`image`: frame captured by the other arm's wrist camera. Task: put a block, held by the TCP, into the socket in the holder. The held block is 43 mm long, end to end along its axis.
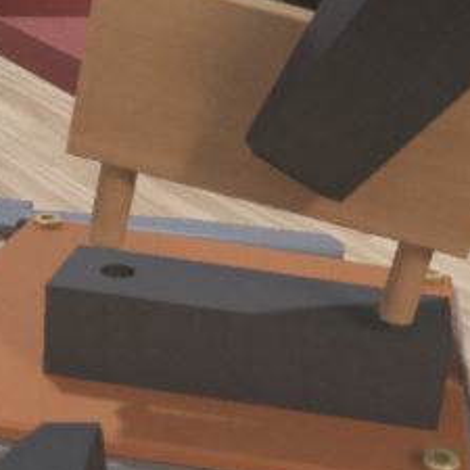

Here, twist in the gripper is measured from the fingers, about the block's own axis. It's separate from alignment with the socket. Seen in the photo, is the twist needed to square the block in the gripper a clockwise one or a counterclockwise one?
It's a counterclockwise twist.

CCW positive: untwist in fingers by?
+18°

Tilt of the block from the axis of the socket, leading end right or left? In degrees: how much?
left, 7 deg

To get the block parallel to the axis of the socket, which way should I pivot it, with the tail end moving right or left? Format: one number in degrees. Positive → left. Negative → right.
7

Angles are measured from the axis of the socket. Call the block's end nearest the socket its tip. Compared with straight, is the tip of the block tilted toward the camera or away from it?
The tip is tilted 2° toward the camera.

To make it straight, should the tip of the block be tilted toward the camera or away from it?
The tip should be tilted 2° away from the camera.

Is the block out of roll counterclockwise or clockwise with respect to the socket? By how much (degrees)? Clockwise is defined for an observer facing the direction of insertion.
counterclockwise, 1 deg

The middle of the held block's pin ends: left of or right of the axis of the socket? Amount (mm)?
left, 1 mm

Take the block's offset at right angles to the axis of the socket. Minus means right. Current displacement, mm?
1 mm

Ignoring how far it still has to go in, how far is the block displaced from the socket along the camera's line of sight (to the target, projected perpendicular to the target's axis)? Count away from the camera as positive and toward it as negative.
-9 mm

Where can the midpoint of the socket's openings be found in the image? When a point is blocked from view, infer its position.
[256, 290]

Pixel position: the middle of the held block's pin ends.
[250, 281]

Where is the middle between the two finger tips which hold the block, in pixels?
[273, 152]

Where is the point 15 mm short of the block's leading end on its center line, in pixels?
[272, 193]

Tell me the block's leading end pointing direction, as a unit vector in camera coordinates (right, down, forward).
[-0.25, 0.91, 0.34]

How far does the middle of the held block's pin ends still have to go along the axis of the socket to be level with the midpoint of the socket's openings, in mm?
5 mm

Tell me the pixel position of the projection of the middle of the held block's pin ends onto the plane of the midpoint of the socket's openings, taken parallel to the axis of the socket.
[246, 311]

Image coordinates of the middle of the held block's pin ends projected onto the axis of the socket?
[259, 261]

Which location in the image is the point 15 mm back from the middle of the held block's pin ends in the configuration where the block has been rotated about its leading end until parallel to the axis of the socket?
[259, 192]
